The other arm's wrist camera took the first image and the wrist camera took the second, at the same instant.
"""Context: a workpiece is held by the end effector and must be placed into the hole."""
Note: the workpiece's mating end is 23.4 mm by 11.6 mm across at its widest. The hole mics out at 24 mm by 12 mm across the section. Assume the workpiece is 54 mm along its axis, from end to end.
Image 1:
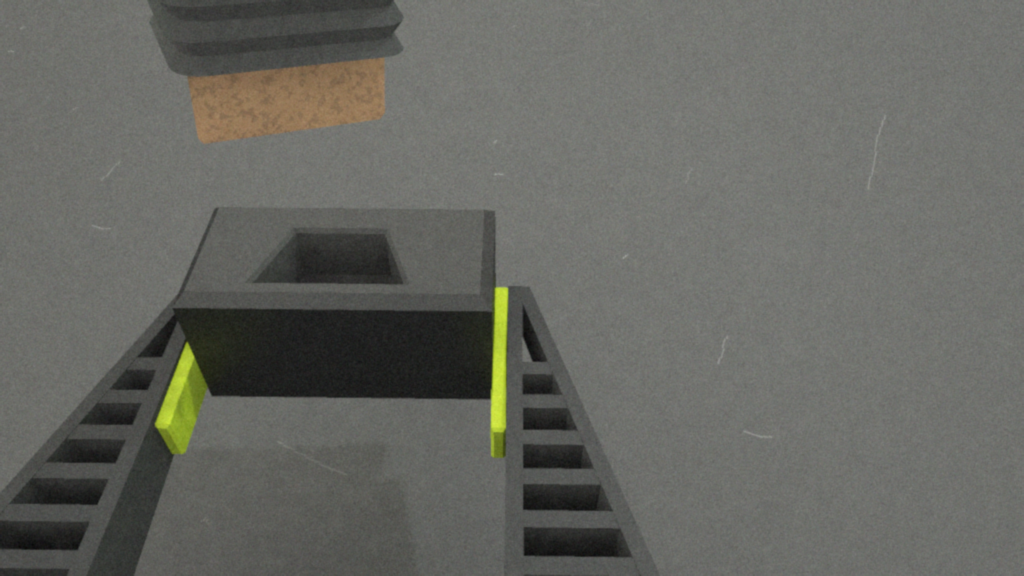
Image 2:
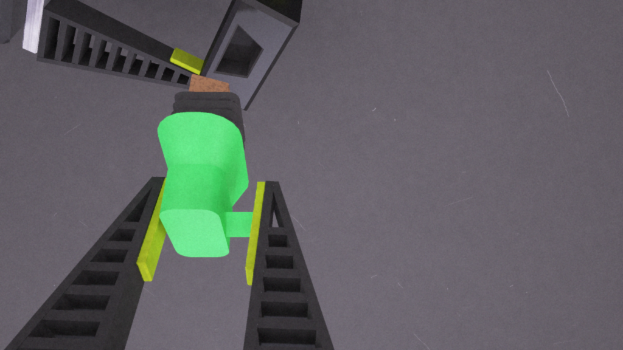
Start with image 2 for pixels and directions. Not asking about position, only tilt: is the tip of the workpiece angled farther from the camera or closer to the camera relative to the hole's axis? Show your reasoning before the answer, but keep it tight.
If it were straight, the workpiece would be seen about 41° from end-on
It's seen about 47° from end-on
Its tail end leans 47 - 41 = 6° farther from the camera, so its tip points closer to the camera
So: Closer
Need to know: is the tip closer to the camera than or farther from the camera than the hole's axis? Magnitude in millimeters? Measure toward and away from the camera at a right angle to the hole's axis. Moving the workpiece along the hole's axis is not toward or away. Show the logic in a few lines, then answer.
Image 2: tip at (214, 97), hole at (240, 56)
Image 1: tip at (284, 112), hole at (333, 254)
Let g be the gap along the axis, d the offset away from image 2's camera, and s the offset to the right in image 2
s ≈ -4.8 mm
In image 2 it looks 15.9 mm out along the axis: 0.58 g + 0.81 d + 0.02 s = 15.9
In image 1 it looks 19.4 mm out along the axis: 0.75 g - 0.09 d + 0.66 s = 19.4
Solving: g = 29.9 mm, d = -1.7 mm
So: Closer, 1.7 mm
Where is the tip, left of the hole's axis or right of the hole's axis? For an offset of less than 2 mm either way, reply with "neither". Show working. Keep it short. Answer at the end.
Tip at (214, 97), hole at (240, 56)
Gap along the axis ≈ 30.1 mm
Pushed straight in, it lands at (229, 49)
Its miss has a component of 12.6 px left
Scale that way ≈ 2.61 px/mm
Offset = 12.6 / 2.61 = 4.8 mm
So: Left
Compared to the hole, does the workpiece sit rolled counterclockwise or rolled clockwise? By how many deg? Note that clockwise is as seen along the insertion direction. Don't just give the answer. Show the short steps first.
Across its tip, its midline runs from (199, 97) to (230, 97)
Matched to the hole, that would run from (199, 92) to (229, 102)
So it's rolled about 28° counterclockwise
So: Counterclockwise, 28°
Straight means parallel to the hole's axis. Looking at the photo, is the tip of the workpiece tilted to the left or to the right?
To the left.
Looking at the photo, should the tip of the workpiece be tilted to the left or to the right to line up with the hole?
To the right.
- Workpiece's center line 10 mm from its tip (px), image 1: (277, 36)
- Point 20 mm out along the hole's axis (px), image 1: (312, 153)
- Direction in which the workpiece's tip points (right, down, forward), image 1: [-0.09, 0.78, 0.62]
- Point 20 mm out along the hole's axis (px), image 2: (232, 87)
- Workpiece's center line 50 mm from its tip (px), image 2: (198, 224)
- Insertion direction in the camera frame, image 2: [0.06, -0.75, 0.66]
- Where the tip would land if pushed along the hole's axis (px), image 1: (322, 276)
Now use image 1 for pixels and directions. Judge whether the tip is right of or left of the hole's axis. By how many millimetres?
Left, 2.5 mm
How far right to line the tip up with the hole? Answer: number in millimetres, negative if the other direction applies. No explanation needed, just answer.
+2.5
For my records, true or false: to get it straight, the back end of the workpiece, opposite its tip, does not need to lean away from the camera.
True
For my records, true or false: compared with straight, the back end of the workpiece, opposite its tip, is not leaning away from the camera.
False
